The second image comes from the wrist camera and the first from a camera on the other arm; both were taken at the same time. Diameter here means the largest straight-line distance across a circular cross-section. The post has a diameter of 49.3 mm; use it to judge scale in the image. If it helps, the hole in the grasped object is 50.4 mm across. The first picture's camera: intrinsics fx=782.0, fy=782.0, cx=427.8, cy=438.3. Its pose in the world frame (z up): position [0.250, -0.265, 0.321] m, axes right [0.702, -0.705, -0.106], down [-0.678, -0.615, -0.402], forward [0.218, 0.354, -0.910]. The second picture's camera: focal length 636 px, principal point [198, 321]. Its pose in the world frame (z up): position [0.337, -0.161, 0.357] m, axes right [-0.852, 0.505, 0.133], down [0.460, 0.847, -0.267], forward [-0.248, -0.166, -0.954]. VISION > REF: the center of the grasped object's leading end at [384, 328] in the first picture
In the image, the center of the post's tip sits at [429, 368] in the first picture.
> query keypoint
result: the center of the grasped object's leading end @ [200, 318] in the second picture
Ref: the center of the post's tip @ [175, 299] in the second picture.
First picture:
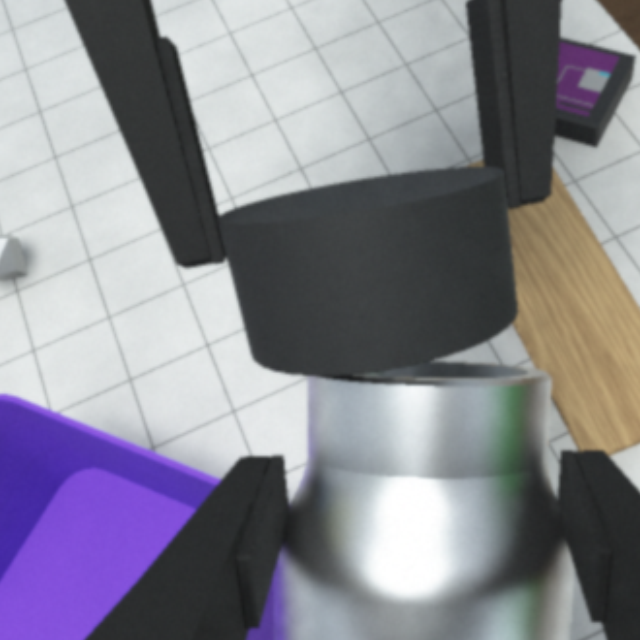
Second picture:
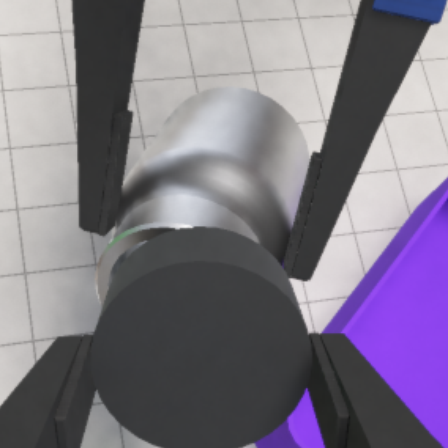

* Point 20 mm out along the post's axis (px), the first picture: [432, 268]
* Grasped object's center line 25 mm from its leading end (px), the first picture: [361, 199]
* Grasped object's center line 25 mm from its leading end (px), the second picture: [201, 362]
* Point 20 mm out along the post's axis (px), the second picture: [156, 342]
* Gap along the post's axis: 8.0 mm
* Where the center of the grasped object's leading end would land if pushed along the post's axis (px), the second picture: [206, 301]
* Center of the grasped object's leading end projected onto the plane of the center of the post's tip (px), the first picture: [384, 368]
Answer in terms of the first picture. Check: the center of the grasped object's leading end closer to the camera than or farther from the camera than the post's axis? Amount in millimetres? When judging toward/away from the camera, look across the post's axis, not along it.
Closer, 1.9 mm
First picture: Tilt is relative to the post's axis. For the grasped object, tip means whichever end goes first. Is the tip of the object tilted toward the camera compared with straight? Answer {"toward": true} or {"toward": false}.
{"toward": false}
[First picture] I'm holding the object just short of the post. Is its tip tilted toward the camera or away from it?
Away from the camera.
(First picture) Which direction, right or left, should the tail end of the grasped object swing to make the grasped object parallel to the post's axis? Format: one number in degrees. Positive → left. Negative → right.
-10.2
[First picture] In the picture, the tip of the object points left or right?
right
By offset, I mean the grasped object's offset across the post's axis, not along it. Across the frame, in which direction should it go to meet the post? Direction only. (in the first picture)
right
